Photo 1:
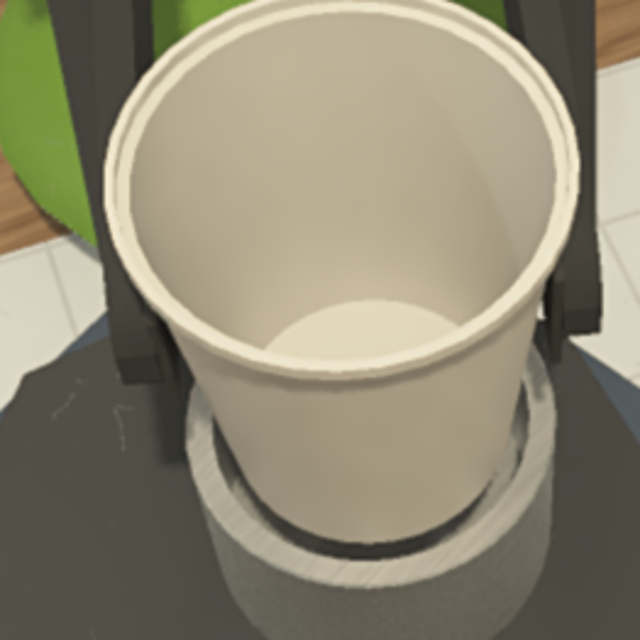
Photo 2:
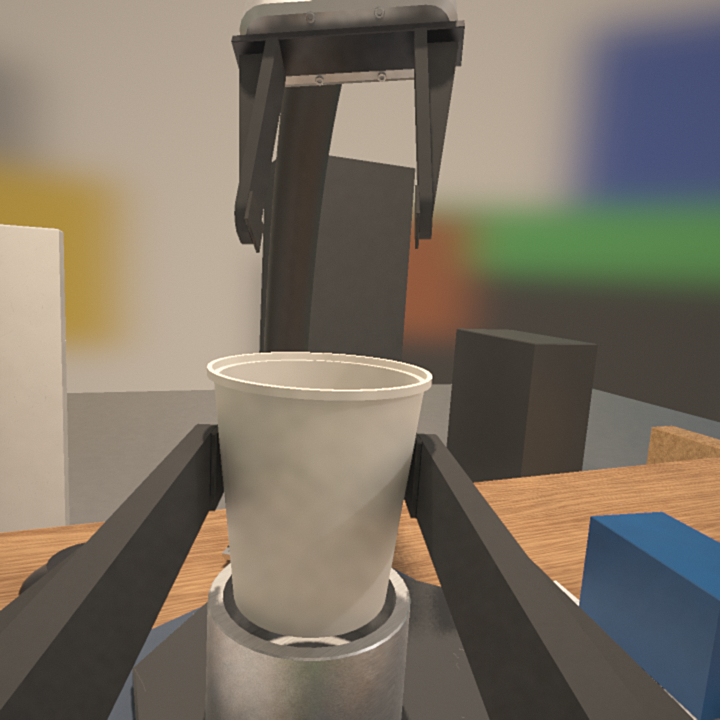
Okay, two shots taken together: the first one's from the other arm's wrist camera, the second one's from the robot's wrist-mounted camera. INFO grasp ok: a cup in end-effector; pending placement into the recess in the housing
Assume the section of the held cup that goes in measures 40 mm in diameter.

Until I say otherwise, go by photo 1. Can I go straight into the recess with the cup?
Yes. It's lined up and straight, so slide it straight in.
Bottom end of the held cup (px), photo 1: (371, 416)
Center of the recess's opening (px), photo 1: (370, 416)
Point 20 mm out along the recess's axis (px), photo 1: (362, 344)
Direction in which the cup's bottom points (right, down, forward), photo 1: [0.00, 0.49, 0.87]
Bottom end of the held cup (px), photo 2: (310, 588)
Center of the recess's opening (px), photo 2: (310, 589)
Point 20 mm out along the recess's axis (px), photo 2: (314, 518)
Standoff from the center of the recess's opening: 0.2 mm
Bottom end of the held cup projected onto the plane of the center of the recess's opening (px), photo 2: (310, 589)
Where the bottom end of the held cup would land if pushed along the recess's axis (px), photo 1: (371, 417)

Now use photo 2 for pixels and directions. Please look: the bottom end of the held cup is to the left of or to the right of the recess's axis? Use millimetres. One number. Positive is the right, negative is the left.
0.0
